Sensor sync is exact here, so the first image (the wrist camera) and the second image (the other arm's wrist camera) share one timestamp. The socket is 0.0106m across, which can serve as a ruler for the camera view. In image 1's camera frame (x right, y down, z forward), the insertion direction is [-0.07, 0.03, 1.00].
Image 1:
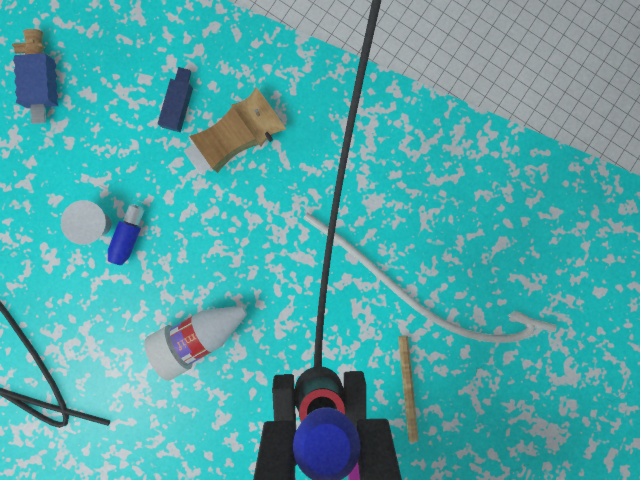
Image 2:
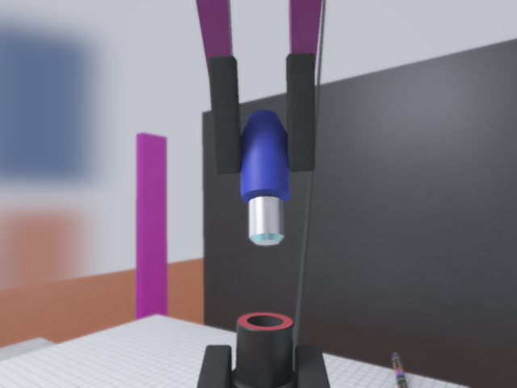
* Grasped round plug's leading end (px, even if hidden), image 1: (326, 433)
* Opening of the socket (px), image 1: (322, 412)
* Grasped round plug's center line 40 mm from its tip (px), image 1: (326, 448)
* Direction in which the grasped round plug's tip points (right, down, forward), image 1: [0.00, 0.33, 0.94]
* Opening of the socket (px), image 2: (265, 320)
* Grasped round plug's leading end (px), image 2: (266, 242)
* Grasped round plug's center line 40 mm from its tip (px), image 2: (263, 123)
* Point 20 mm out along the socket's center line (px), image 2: (267, 250)
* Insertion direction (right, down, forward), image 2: [-0.03, 1.00, -0.04]
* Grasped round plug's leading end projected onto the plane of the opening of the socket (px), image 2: (264, 319)
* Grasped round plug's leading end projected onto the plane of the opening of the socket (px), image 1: (321, 407)
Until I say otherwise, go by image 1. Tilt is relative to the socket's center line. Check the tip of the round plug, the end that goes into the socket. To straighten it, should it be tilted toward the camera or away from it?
Toward the camera
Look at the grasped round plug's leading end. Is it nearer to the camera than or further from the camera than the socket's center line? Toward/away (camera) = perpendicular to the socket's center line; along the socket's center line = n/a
Nearer
